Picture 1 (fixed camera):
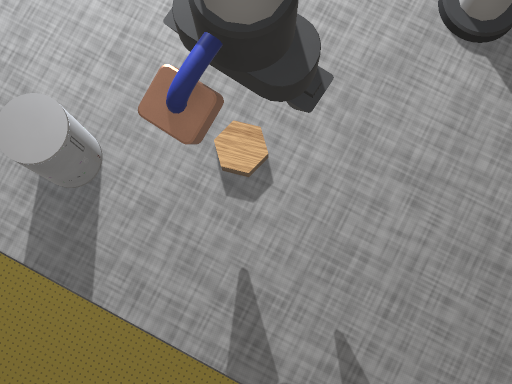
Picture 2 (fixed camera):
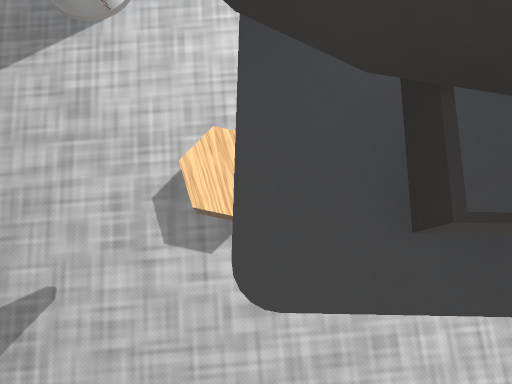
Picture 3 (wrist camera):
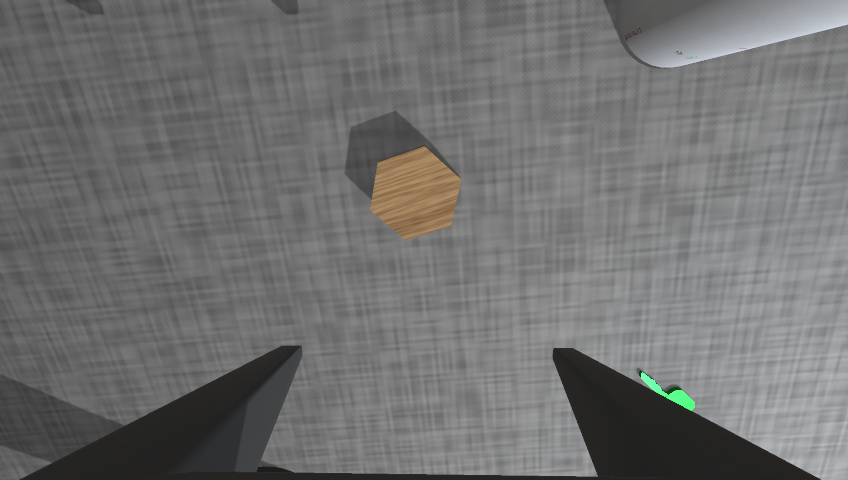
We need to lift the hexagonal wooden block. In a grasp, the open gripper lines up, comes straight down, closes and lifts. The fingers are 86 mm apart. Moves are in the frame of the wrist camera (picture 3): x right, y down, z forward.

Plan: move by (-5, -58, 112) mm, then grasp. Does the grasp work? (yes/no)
yes

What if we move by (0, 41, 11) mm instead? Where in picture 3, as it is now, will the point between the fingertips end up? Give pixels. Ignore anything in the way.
(426, 453)

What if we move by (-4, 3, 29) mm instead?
(416, 337)

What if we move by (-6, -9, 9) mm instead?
(409, 320)

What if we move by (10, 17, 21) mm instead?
(450, 378)
